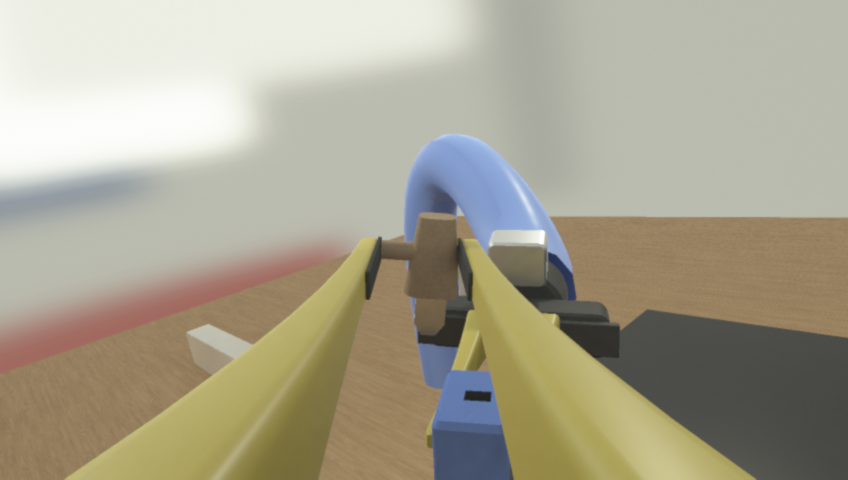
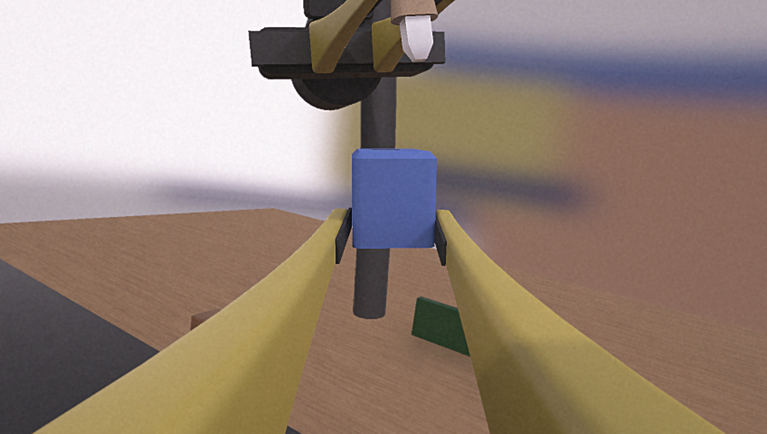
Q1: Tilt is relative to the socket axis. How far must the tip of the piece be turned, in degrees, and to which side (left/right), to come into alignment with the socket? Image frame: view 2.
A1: 8 degrees, left

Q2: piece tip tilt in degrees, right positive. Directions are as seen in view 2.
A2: 8

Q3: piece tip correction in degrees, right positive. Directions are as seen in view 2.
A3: -8

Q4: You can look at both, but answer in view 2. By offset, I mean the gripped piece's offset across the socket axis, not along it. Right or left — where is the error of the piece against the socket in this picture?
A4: Right

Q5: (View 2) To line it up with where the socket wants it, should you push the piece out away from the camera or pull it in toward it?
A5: Pull in

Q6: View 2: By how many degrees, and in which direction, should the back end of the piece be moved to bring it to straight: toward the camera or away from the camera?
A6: 5°, toward the camera

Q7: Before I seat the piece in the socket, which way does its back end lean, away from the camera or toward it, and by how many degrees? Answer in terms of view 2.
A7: Away from the camera, by 5 degrees.
